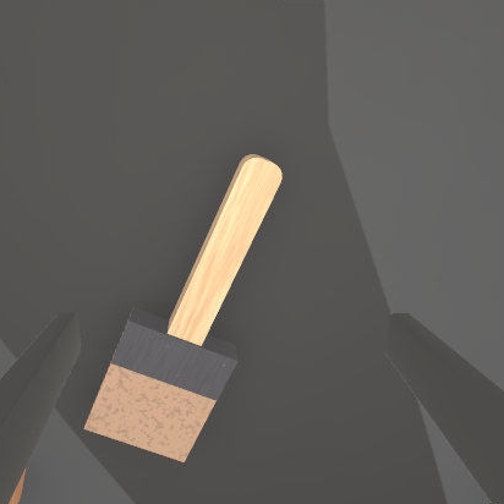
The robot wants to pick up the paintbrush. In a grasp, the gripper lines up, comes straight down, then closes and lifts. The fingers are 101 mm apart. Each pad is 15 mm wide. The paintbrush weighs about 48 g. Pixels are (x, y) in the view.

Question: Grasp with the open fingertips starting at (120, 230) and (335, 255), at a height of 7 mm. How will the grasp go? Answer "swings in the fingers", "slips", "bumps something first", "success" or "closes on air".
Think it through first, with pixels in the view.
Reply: Way in: clear.
The fingers overlap it by 5 mm from their tips.
Width at the pads: 22 mm
Once gripped, the pads press on it head-on.
Weight: about 48 g
Center of mass: (179, 344), 60 mm horizontally from the middle of where it's gripped
The pads can hold that.
Answer: success
